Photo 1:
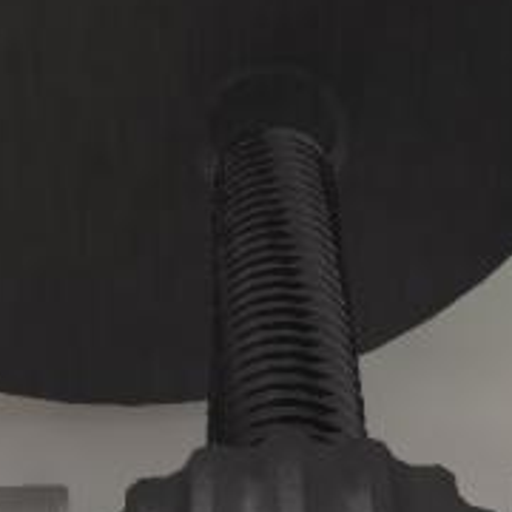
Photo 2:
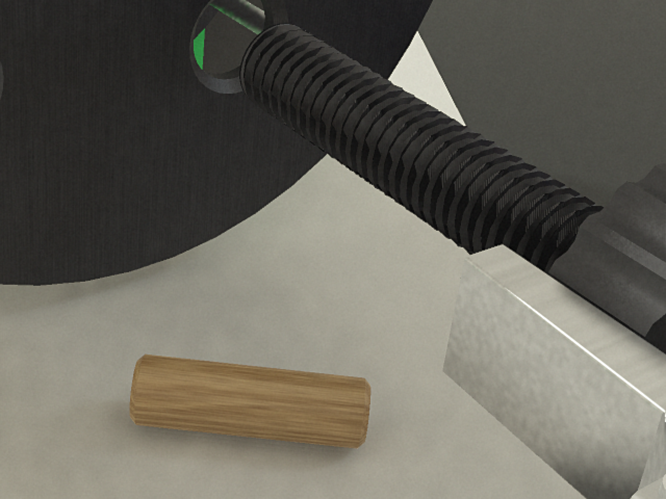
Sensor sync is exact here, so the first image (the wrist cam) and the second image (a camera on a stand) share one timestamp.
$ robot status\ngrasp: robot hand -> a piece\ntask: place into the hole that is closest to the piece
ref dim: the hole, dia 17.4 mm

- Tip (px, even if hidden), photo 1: [273, 178]
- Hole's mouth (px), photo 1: [271, 138]
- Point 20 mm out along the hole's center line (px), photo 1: [275, 207]
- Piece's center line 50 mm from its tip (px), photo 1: [284, 397]
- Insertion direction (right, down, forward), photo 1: [0.00, -0.55, 0.83]
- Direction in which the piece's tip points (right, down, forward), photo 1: [0.00, -0.55, 0.83]
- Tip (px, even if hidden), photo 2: [274, 63]
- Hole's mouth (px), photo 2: [240, 38]
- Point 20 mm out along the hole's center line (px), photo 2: [305, 80]
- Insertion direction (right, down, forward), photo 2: [-0.60, -0.47, 0.65]
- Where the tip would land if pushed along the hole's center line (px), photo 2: [240, 41]
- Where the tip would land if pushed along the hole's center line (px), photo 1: [271, 142]
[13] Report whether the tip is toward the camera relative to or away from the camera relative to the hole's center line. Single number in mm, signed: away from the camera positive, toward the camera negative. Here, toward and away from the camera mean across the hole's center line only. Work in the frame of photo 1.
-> 1
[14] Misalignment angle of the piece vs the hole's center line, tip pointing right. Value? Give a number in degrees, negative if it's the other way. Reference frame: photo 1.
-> 0.2
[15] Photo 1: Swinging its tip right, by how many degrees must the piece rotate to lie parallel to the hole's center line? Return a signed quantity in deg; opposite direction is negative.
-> -0.2
